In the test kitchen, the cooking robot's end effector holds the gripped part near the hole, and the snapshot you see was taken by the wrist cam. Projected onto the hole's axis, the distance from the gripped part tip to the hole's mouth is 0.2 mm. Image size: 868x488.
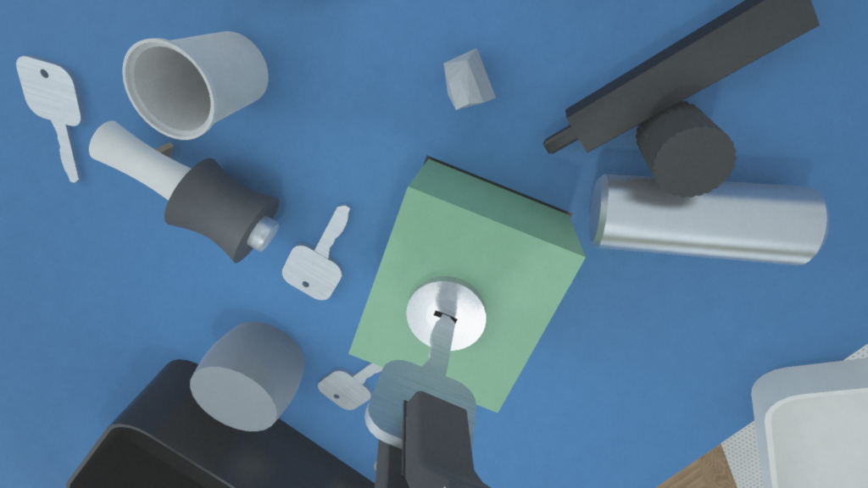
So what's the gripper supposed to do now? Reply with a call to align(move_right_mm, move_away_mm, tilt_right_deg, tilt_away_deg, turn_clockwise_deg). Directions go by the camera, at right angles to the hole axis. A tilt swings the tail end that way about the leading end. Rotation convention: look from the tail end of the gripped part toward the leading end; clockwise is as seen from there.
align(0.2, -0.1, 0, 0, 0)
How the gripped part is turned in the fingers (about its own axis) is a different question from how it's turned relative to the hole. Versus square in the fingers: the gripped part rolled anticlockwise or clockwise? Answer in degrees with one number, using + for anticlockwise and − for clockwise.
13
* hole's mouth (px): (445, 317)
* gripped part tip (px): (444, 317)
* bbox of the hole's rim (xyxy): [433, 309, 458, 324]
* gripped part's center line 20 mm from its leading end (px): (437, 349)
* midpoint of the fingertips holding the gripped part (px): (422, 418)
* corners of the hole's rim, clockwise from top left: (435, 309), (458, 318), (455, 324), (433, 315)
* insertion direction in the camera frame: [0.14, -0.38, 0.92]
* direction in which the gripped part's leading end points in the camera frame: [0.14, -0.37, 0.92]
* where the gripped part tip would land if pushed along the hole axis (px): (444, 317)
